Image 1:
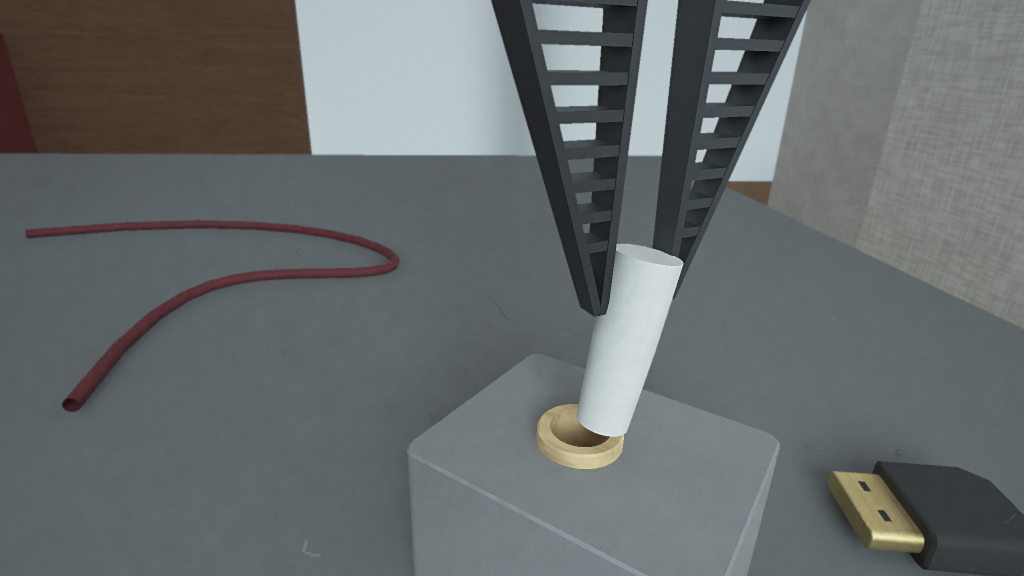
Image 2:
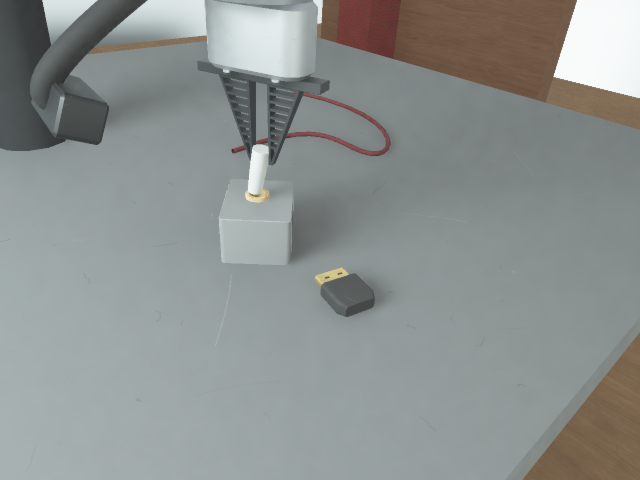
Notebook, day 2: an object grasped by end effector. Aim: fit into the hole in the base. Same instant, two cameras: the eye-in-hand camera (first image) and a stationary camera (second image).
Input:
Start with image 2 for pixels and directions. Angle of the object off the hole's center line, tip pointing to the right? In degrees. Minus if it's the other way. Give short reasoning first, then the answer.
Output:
Tip at (254, 190)
30 mm back along its center line: (260, 153)
If it were straight, that would be at (254, 150)
The difference has a component of 6.7 px to the right
At about 1.51 px/mm, that's 6.7 / 1.51 = 4.4 mm
Its upper end leans asin(4.4 / 30) = 8° that way, so its tip points to the left
So: -8
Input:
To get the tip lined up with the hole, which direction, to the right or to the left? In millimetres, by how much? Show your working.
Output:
Tip at (254, 190), hole at (257, 192)
Gap along the axis ≈ 4.3 mm
Pushed straight in, it lands at (254, 196)
Its miss has a component of 2.4 px to the left
Scale that way ≈ 1.42 px/mm
Offset = 2.4 / 1.42 = 1.7 mm
So: Right, 1.7 mm
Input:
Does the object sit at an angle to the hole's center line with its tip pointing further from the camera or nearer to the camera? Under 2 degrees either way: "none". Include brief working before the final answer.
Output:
If it were straight, the object would be seen about 62° from end-on
It's seen about 56° from end-on
Its upper end leans 62 - 56 = 6° nearer to the camera, so its tip points further from the camera
So: Further
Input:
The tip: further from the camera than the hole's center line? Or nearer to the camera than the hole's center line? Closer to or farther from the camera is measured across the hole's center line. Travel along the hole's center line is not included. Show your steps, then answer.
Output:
Image 2: tip at (254, 190), hole at (257, 192)
Image 1: tip at (602, 421), hole at (580, 427)
Let g be the gap along the axis, d the offset away from image 2's camera, and s the offset to the right in image 2
s ≈ -1.7 mm
In image 2 it looks 1.6 mm out along the axis: 0.88 g + 0.47 d = 1.6
In image 1 it looks 3.9 mm across the axis (right is positive): -0.94 d + 0.33 s = 3.9
Solving: g = 4.4 mm, d = -4.7 mm
So: Nearer
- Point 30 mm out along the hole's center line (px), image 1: (592, 288)
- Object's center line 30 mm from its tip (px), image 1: (643, 272)
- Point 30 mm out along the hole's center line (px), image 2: (256, 153)
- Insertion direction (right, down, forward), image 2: [-0.06, 0.83, 0.55]
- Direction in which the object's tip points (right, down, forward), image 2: [-0.22, 0.76, 0.61]
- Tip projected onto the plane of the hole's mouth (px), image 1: (600, 439)
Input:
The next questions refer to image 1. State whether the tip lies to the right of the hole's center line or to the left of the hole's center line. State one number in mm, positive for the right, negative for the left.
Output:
4.0
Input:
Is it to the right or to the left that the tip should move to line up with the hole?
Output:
Left
